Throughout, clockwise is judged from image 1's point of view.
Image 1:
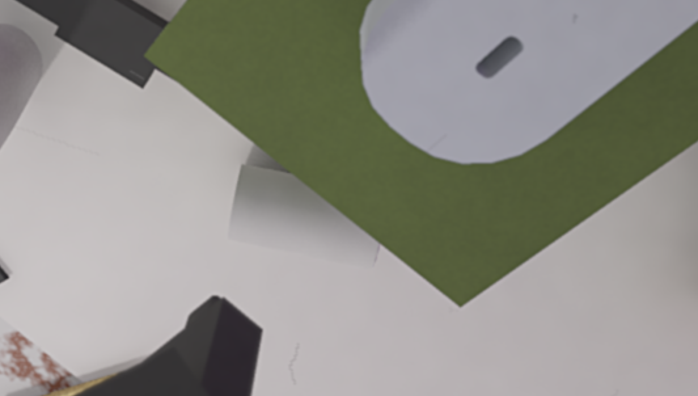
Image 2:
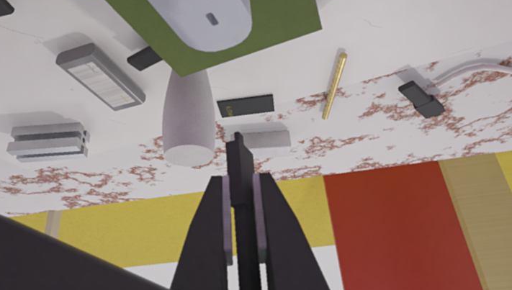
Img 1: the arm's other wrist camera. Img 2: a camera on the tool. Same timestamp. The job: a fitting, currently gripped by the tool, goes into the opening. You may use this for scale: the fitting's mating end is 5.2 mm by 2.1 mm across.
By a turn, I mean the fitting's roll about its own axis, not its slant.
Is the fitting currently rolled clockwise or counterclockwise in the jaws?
counterclockwise

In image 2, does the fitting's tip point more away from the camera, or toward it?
away

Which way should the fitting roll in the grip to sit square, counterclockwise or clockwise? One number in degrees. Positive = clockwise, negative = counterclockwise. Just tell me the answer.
+20
